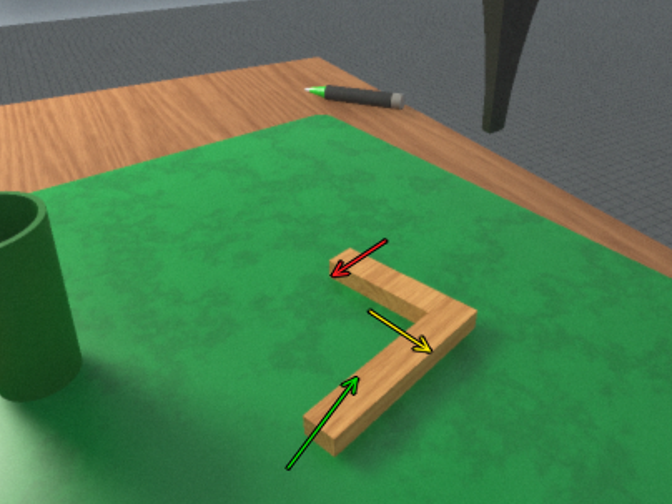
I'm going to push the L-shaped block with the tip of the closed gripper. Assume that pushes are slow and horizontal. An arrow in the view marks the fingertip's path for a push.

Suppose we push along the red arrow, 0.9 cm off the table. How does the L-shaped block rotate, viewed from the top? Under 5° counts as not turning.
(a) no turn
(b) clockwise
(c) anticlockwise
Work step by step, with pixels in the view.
The push goes from [385, 241] to [333, 275].
In the view, it goes mostly left.
The center of mass is at [393, 331].
The push's line passes above the center of mass.
Pushing left, above the center of mass, turns it counterclockwise.
Answer: c
